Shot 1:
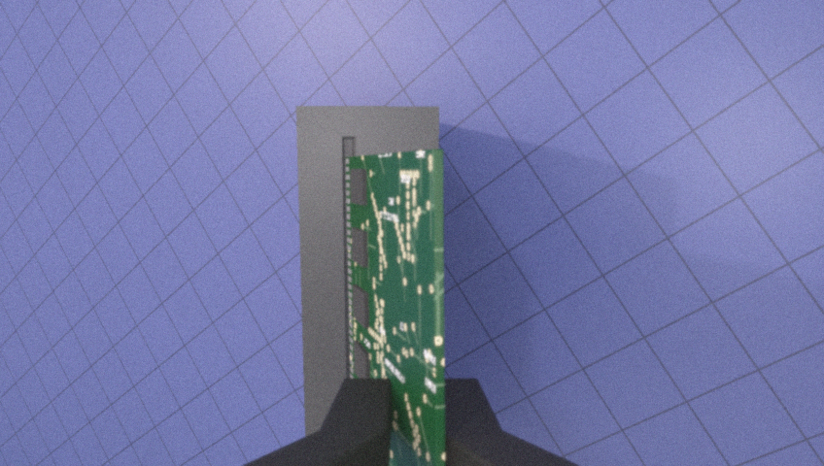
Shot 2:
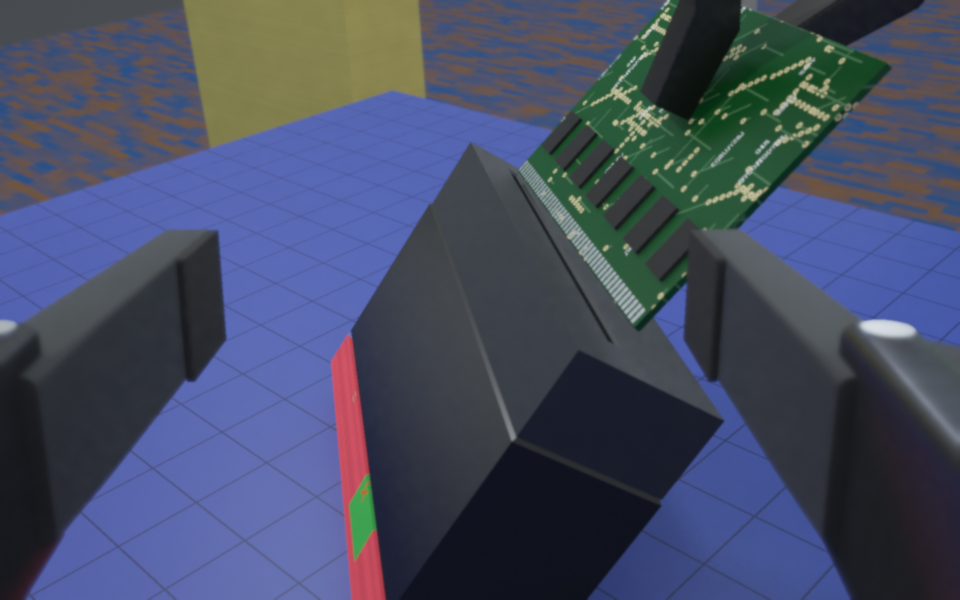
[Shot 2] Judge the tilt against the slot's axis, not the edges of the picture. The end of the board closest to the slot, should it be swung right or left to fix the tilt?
It should be swung right.
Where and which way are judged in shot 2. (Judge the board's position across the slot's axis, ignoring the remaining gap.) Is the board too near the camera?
Yes
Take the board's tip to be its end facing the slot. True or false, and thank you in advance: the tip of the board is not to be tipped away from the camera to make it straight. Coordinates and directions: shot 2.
False
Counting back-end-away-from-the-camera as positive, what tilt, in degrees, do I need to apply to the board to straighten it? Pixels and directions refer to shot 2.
-7 degrees
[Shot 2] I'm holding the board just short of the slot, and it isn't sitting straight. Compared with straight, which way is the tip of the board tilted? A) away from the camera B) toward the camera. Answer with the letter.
B
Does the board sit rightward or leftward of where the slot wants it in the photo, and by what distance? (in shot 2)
Rightward, 1.7 mm
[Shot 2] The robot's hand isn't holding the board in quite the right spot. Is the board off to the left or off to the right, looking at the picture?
It's off to the right.
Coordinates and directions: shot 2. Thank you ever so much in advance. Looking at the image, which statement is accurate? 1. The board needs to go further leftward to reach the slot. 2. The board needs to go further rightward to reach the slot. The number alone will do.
1
